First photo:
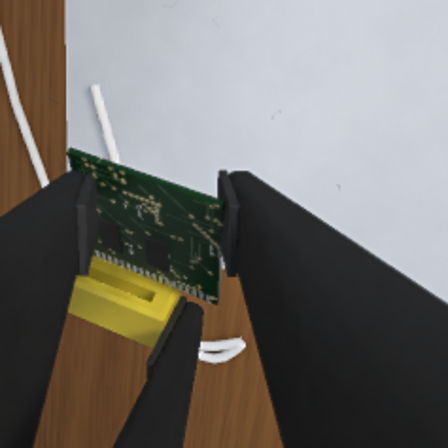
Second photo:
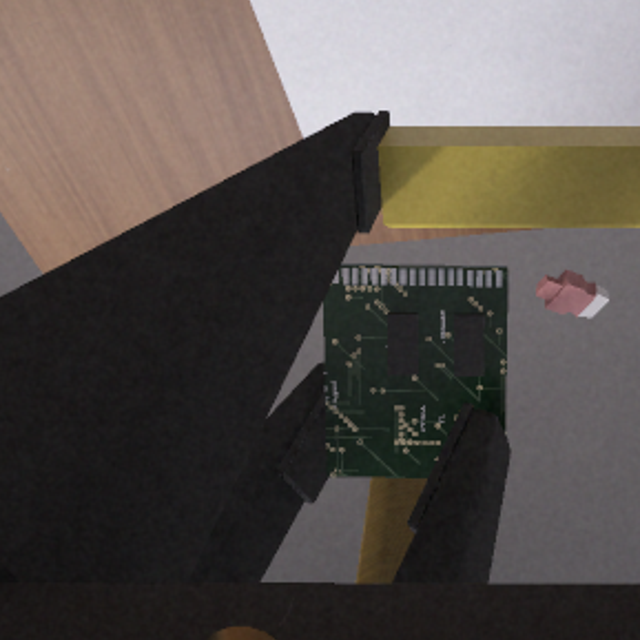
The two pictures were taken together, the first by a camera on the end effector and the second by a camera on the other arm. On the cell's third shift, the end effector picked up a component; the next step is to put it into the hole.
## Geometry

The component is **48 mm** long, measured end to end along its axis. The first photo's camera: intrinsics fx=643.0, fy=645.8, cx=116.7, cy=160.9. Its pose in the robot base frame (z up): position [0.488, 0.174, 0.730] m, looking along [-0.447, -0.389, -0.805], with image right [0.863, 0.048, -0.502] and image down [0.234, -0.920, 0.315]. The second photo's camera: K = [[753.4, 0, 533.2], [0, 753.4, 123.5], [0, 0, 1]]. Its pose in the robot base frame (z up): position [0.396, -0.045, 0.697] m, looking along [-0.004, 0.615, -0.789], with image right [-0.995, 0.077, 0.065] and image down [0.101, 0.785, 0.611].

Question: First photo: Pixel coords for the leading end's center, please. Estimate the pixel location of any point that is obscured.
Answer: (153, 277)
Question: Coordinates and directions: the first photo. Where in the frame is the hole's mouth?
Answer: (92, 273)
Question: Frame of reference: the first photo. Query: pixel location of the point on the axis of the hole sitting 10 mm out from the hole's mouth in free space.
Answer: (90, 252)
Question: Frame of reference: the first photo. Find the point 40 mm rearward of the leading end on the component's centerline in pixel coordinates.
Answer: (144, 195)
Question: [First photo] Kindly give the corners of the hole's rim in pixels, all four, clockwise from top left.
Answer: (39, 246), (156, 292), (151, 302), (32, 255)
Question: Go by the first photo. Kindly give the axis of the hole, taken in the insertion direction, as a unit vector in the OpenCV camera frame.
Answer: [0.04, 0.73, 0.68]
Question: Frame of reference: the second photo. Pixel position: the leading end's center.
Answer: (416, 265)
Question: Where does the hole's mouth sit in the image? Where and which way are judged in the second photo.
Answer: (515, 218)
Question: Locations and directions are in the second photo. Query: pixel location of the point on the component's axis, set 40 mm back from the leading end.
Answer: (416, 442)
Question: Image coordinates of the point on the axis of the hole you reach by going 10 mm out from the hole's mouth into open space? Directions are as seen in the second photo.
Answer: (515, 262)
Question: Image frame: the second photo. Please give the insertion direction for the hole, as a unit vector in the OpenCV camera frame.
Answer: [0.00, -0.95, -0.31]
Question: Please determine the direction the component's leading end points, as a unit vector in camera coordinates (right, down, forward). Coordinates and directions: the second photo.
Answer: [0.02, -0.99, -0.15]
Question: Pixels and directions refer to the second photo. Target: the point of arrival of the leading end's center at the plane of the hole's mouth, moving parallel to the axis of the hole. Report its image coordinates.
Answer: (413, 219)
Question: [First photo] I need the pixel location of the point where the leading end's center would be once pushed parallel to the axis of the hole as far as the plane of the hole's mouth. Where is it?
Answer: (154, 299)
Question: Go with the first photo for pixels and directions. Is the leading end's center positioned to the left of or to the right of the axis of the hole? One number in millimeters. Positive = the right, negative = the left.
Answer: +18
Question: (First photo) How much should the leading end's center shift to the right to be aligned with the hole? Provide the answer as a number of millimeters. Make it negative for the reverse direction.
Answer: -18
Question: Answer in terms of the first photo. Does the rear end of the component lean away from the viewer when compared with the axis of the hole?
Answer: no
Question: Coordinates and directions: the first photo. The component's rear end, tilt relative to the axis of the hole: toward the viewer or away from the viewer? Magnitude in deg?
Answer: toward, 9°
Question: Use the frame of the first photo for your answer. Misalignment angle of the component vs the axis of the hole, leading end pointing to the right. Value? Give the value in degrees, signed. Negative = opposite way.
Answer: +4
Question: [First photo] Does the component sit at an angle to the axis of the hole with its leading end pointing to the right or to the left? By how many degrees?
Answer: right, 4°
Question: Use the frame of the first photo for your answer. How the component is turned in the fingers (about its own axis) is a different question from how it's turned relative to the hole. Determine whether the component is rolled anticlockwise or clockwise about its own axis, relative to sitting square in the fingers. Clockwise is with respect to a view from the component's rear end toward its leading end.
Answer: clockwise
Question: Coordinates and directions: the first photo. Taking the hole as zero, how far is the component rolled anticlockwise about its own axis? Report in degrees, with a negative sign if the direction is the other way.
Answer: -1
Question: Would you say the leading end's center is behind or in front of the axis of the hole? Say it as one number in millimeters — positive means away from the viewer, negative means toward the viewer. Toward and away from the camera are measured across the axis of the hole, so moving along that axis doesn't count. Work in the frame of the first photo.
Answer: -11
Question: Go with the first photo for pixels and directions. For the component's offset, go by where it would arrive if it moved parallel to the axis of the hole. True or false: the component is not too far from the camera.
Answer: True
